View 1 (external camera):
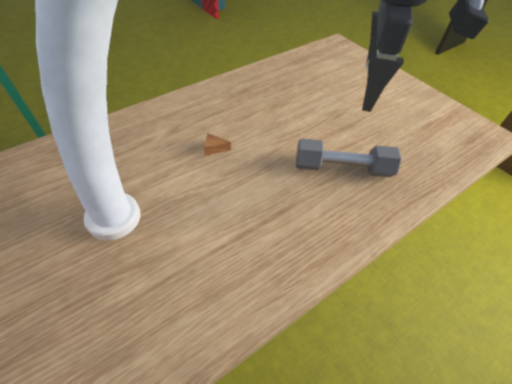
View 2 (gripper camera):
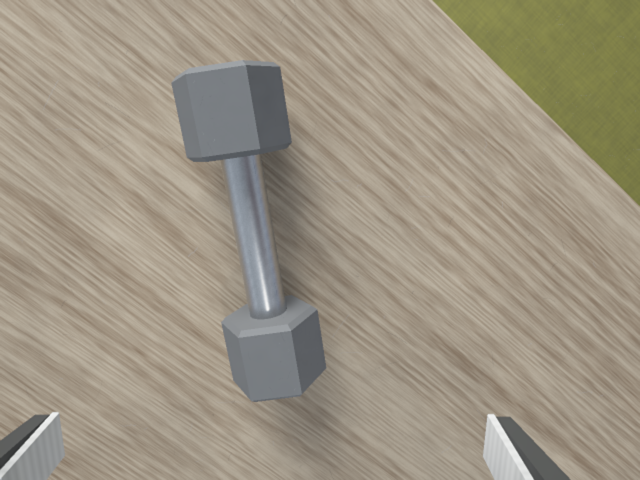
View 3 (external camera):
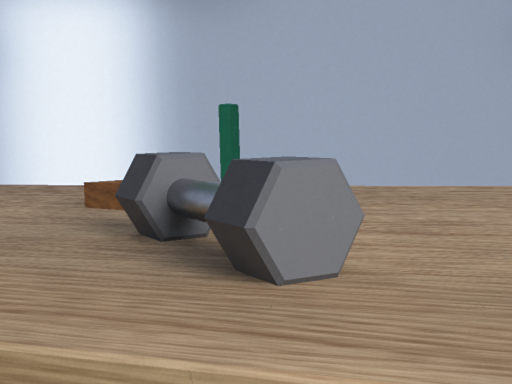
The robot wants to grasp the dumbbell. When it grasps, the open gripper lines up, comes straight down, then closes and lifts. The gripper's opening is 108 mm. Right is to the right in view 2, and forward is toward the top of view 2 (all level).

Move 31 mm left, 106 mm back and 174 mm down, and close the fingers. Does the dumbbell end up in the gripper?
No.

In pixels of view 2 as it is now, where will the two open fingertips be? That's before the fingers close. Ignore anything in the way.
[173, 404] and [334, 405]
